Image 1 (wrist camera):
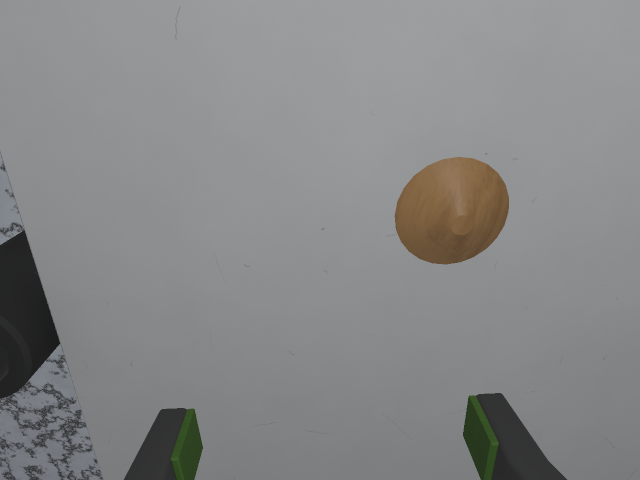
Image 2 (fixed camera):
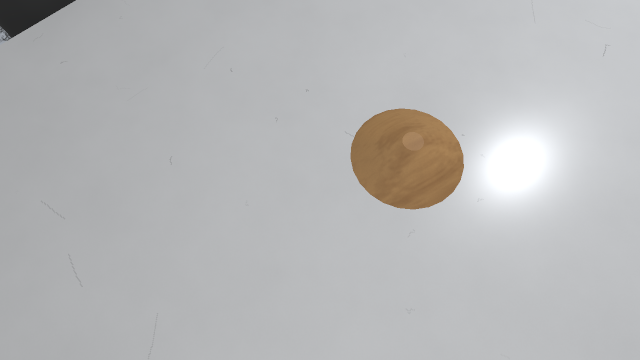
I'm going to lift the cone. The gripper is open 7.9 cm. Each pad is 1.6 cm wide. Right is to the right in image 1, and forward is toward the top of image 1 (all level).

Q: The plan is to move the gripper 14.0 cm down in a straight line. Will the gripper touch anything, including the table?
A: No
